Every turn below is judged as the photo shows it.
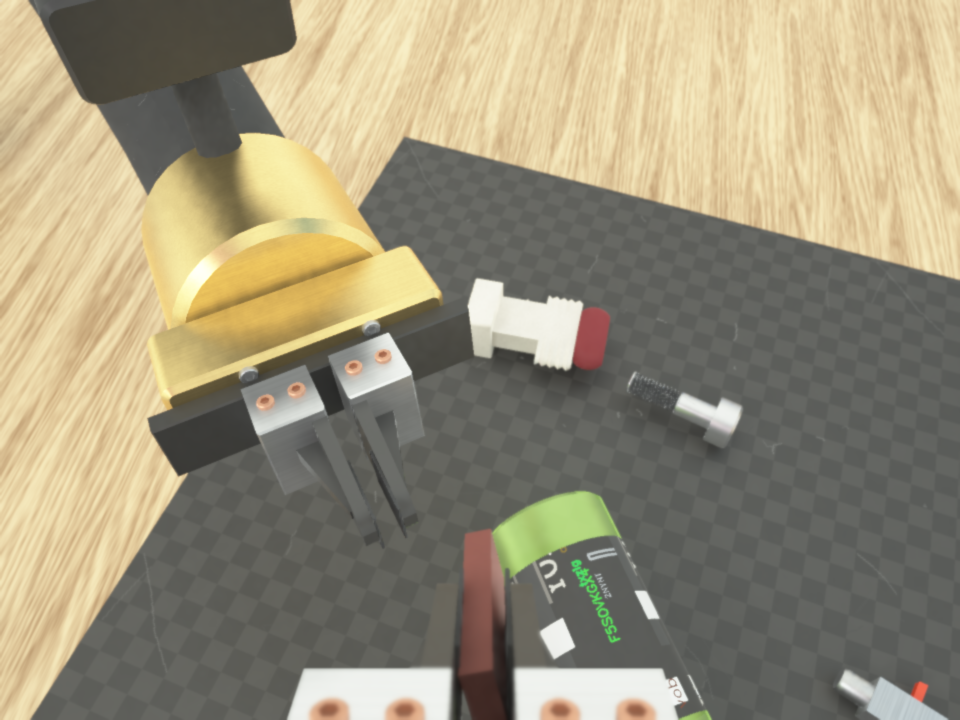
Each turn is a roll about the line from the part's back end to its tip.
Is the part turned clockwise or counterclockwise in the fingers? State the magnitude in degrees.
12.8° counterclockwise

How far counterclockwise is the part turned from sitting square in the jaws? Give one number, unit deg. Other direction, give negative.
12.8
